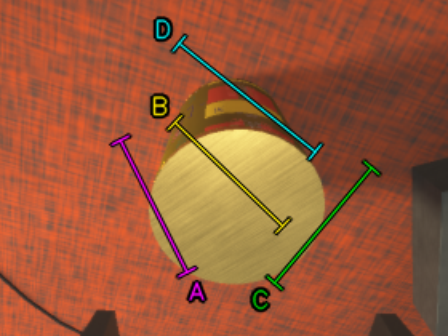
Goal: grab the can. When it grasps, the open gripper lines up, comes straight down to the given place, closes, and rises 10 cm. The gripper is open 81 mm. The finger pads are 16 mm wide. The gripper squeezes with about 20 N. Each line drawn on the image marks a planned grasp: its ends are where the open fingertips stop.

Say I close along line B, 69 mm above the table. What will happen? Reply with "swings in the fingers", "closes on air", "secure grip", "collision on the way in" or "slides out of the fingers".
secure grip
